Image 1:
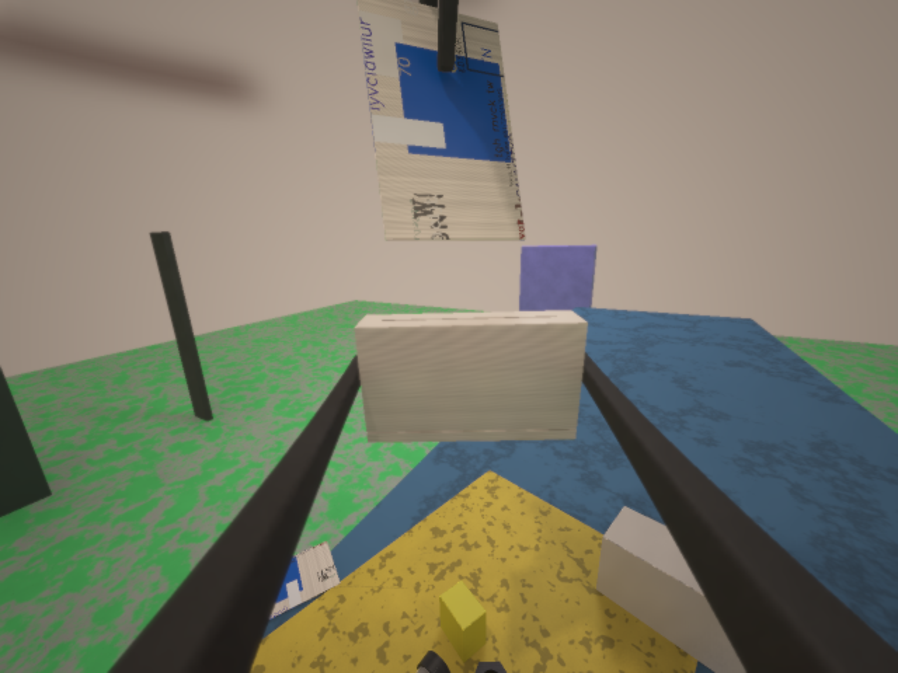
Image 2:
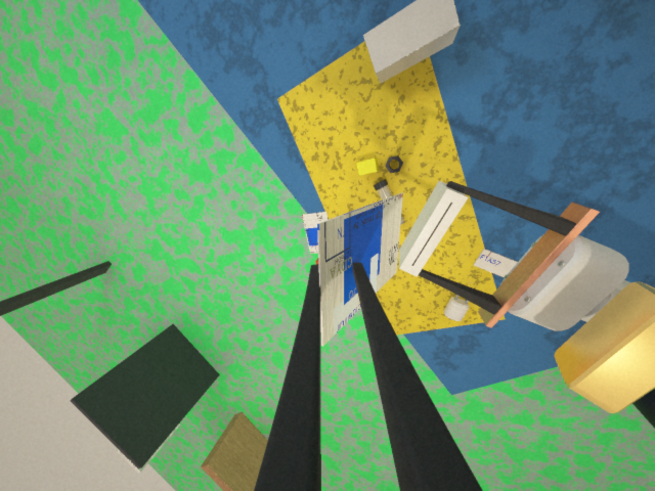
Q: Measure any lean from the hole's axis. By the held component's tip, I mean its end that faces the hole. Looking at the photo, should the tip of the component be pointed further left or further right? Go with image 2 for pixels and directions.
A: It should be pointed further left.

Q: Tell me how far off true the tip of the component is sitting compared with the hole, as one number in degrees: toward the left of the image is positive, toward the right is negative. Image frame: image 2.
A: -19°

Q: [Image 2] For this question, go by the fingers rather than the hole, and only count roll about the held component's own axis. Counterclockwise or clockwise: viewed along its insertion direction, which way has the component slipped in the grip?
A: It has slipped clockwise in the grip.

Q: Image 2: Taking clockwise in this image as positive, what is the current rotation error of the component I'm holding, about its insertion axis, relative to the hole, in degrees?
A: -23°

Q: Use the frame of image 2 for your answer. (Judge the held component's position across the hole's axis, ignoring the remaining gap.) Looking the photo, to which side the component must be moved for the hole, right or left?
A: Right

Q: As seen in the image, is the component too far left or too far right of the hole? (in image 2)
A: Too far left

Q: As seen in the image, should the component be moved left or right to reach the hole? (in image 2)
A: Right

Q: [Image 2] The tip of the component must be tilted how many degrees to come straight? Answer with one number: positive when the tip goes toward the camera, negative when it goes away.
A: +7°

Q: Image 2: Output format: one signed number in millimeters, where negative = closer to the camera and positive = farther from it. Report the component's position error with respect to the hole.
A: -13

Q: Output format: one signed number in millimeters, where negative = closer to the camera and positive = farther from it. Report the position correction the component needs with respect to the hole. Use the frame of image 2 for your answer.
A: 13

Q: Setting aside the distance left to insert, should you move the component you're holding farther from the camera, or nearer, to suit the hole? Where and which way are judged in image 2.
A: Farther
